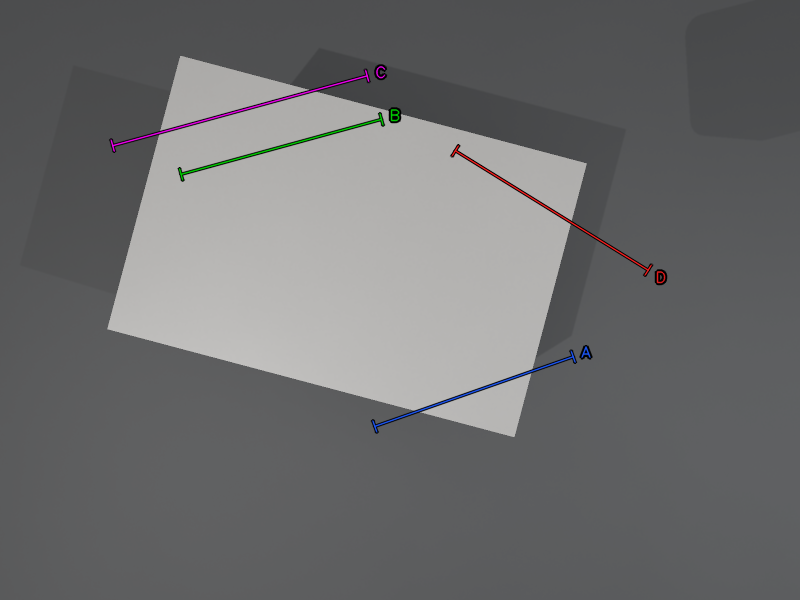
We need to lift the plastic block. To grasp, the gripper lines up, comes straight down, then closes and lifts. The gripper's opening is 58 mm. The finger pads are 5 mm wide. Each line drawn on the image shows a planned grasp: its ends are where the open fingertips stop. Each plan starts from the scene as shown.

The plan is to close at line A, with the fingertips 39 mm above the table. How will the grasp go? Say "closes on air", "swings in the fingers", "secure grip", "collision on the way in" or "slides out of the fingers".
slides out of the fingers

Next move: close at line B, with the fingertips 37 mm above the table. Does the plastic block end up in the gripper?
No.

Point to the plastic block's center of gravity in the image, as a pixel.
(357, 257)
